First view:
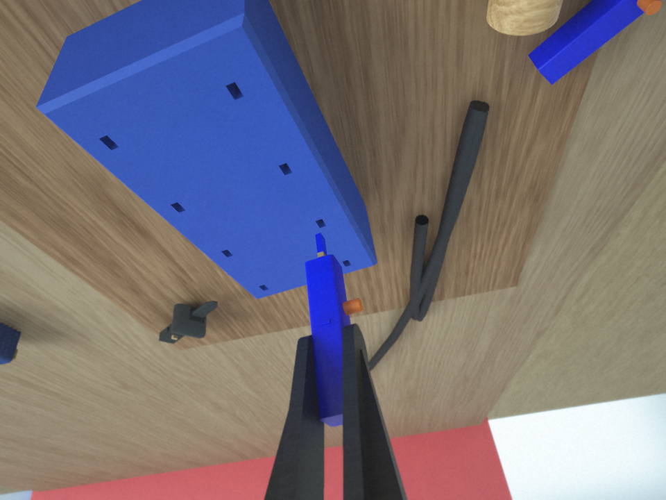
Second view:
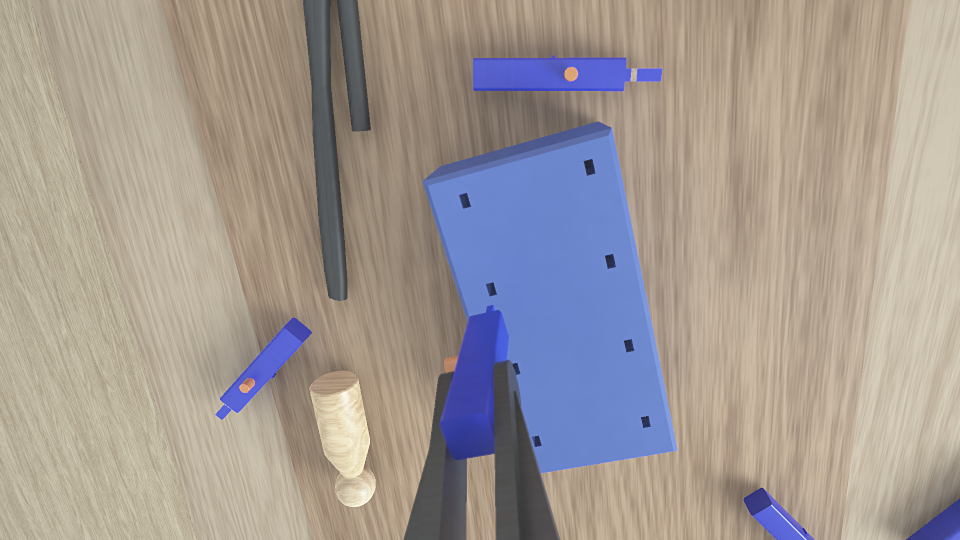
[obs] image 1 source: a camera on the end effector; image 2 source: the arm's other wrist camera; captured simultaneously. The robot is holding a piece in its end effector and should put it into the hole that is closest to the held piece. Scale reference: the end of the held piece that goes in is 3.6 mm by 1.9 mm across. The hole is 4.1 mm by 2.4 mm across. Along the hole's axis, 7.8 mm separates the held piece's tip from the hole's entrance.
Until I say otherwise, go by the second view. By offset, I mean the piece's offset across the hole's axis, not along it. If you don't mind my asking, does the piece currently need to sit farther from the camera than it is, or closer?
closer
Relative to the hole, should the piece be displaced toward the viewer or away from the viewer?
Toward the viewer
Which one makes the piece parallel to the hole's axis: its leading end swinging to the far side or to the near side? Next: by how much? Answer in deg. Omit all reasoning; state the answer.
1.0° to the far side
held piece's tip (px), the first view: (320, 236)
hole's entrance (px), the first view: (320, 223)
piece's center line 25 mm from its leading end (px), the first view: (328, 306)
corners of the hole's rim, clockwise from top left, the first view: (315, 221), (322, 218), (326, 225), (319, 228)
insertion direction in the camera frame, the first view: [-0.12, -0.82, 0.57]
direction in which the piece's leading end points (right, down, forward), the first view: [-0.12, -0.80, 0.58]
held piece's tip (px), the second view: (491, 310)
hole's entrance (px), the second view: (491, 289)
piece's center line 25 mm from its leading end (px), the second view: (484, 354)
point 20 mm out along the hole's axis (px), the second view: (485, 317)
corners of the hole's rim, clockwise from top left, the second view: (485, 283), (493, 282), (497, 294), (489, 296)
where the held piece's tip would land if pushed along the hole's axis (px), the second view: (493, 300)
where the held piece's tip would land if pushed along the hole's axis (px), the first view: (317, 217)
